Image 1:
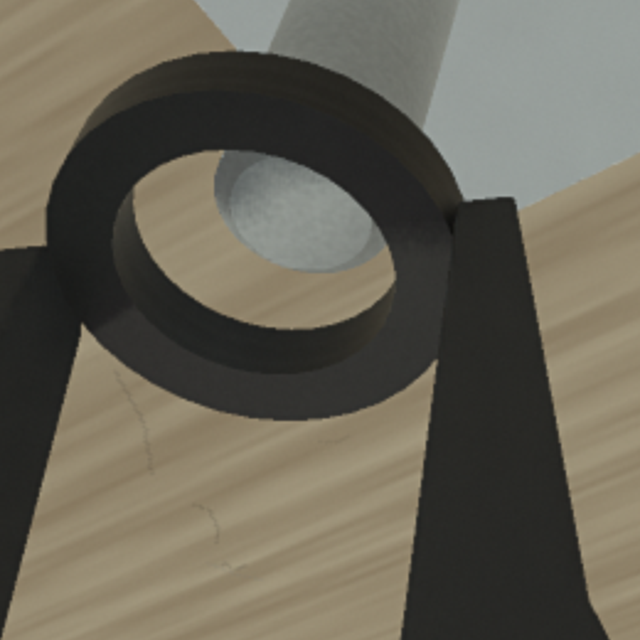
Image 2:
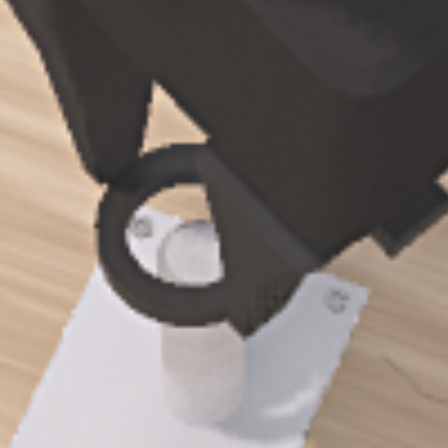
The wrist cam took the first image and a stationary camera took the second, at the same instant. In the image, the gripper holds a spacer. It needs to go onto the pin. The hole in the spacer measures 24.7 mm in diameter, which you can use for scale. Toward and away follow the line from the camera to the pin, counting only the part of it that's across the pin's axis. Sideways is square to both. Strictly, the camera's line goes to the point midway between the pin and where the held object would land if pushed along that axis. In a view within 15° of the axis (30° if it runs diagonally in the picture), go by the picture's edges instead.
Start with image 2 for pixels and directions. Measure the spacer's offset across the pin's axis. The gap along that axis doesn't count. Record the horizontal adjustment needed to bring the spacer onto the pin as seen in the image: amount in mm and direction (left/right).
1.5 mm right
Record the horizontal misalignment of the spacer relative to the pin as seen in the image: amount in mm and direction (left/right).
1.5 mm left
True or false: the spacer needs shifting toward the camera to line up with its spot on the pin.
True
